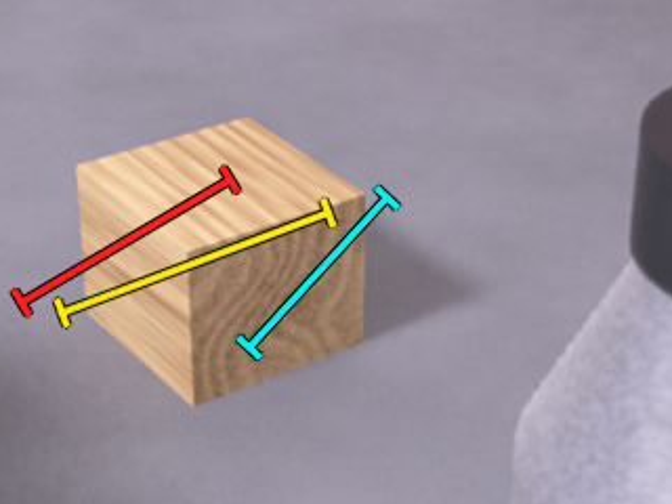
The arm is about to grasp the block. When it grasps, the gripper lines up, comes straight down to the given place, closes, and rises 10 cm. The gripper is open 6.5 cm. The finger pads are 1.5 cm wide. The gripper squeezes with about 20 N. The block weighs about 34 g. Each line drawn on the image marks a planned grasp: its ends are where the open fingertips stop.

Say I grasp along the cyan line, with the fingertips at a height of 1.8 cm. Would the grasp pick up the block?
No
